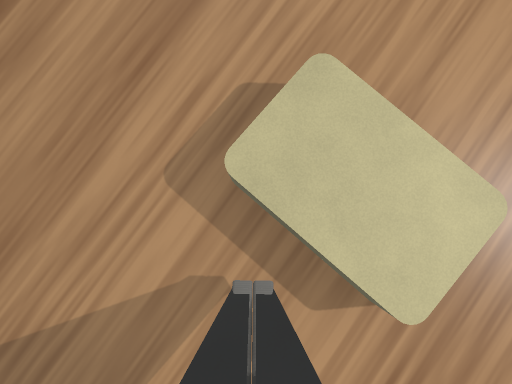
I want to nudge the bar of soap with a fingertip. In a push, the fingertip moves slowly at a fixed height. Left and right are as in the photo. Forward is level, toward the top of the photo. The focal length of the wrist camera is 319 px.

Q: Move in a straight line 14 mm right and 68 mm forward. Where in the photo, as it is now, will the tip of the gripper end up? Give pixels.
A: [289, 110]

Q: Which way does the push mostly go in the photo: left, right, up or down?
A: up

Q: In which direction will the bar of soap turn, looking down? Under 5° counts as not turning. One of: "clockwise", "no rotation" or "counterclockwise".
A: clockwise
